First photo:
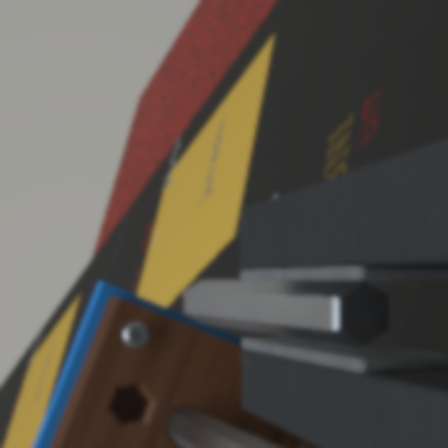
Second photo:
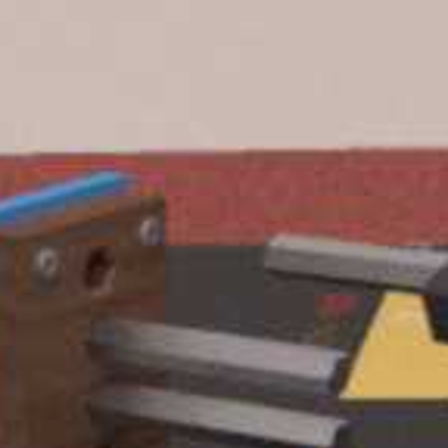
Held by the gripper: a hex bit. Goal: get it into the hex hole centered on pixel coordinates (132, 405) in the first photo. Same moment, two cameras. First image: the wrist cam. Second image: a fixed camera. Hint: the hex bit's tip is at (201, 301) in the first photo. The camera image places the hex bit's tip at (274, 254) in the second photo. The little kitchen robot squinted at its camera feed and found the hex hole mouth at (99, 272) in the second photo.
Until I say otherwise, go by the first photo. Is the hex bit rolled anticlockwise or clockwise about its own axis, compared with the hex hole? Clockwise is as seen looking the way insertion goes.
anticlockwise
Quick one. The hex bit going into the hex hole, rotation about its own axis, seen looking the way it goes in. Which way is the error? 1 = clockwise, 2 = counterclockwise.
2
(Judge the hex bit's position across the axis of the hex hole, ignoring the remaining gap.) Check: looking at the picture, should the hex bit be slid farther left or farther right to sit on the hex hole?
Farther left
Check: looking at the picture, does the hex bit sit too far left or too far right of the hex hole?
Too far right
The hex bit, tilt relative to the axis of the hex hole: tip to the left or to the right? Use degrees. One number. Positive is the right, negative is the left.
0
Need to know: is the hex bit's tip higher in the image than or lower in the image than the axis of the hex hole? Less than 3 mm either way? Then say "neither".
higher
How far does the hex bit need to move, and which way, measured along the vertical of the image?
20 mm toward the bottom
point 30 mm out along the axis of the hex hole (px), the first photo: (173, 429)
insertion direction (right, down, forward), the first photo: [-0.16, -0.01, 0.99]
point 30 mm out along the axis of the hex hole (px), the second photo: (240, 291)
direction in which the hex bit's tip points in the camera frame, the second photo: [-0.68, -0.20, 0.70]
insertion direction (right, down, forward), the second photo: [-0.68, -0.20, 0.70]
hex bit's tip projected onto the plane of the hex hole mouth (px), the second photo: (177, 242)
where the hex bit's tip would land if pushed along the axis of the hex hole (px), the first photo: (168, 299)
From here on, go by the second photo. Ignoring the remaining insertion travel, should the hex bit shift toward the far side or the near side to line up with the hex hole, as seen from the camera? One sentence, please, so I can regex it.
It should shift toward the near side.
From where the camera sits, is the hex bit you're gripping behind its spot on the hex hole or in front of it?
Behind
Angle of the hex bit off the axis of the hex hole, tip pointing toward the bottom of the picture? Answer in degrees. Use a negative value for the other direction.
0
